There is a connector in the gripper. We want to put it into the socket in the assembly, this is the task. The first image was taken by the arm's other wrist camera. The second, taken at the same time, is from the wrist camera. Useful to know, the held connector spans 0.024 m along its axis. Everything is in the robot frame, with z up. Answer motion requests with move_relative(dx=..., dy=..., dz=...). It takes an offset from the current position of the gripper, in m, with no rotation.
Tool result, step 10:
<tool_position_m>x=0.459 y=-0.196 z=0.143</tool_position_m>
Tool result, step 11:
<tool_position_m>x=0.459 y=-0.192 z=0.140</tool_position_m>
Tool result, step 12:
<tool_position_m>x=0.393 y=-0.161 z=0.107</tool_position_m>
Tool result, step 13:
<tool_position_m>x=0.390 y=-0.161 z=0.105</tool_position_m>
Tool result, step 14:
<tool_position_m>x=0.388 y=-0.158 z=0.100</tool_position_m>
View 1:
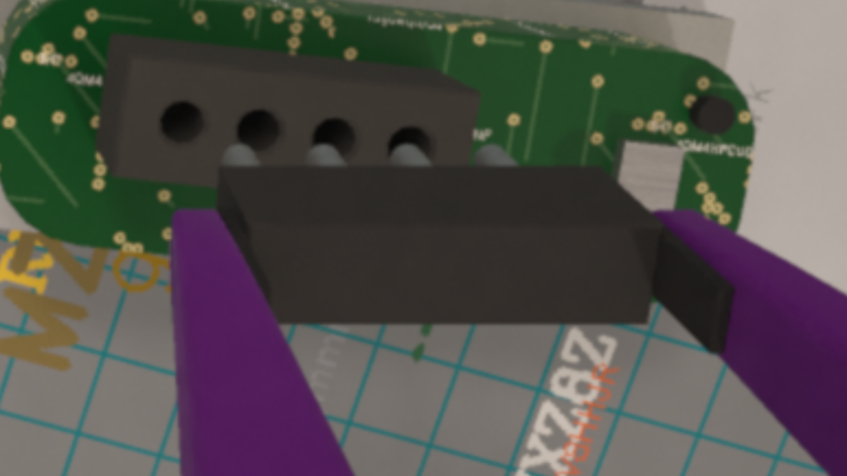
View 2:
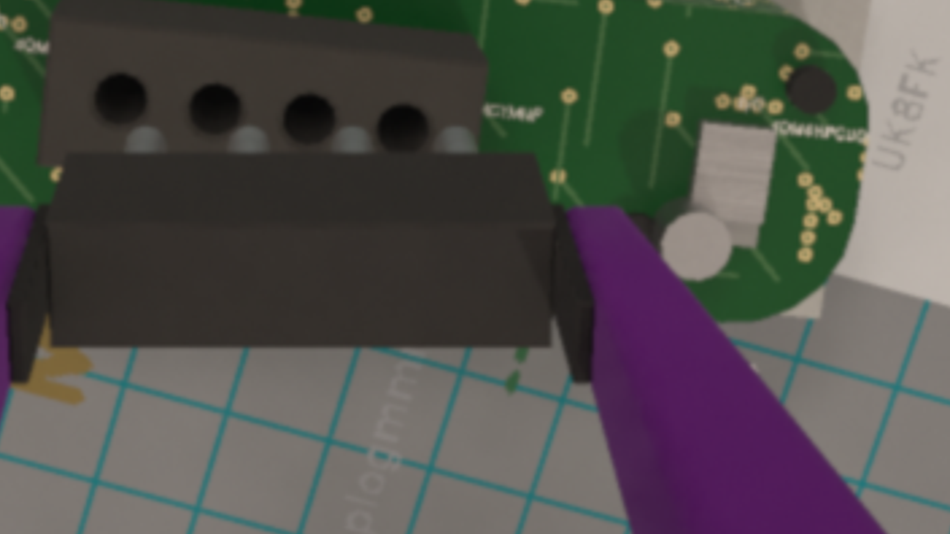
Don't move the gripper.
move_relative(dx=0.000, dy=0.000, dz=0.000)
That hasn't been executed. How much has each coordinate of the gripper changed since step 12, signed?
x=-0.005 y=0.003 z=-0.007
